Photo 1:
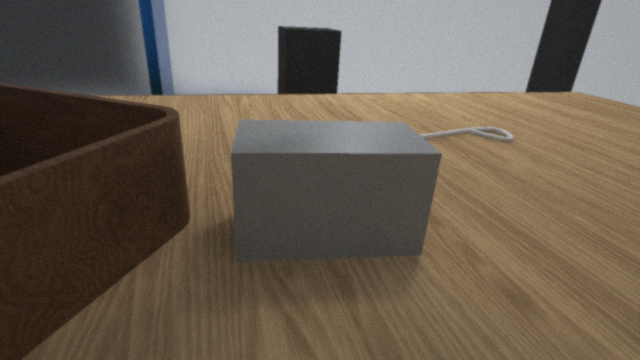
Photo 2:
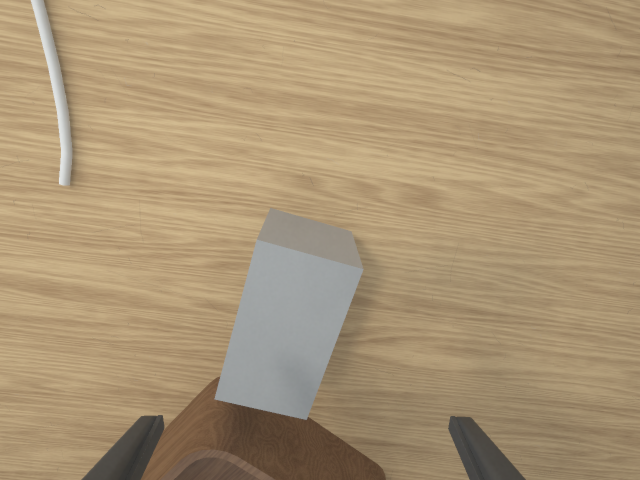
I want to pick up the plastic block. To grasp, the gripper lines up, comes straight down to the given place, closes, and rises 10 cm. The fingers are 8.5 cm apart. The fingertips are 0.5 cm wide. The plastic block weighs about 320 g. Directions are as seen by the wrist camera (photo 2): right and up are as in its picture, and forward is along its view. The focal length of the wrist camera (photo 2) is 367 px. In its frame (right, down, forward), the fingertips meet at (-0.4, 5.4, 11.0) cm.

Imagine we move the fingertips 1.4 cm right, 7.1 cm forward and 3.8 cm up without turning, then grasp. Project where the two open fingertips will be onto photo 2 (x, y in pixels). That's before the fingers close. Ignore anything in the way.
(255, 271) and (427, 274)

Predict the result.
The fingers miss it, and close on air.
